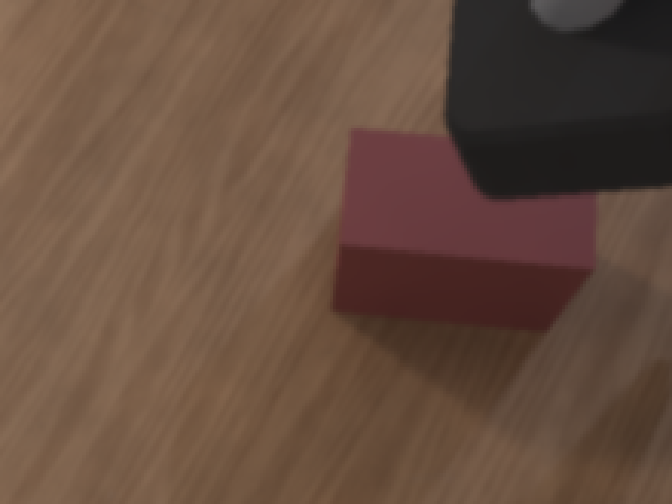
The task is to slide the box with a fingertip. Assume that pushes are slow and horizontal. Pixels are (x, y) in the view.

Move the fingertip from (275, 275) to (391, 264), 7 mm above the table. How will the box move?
It slides along with almost no turn.

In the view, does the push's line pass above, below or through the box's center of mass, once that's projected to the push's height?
Through it

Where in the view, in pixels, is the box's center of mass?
(455, 236)

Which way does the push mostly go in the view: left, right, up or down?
right
